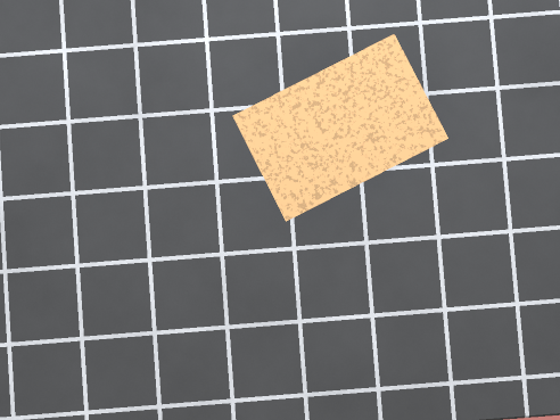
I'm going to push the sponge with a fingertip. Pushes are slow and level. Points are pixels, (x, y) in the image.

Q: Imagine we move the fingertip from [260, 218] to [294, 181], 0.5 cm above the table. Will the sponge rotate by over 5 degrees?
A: No.
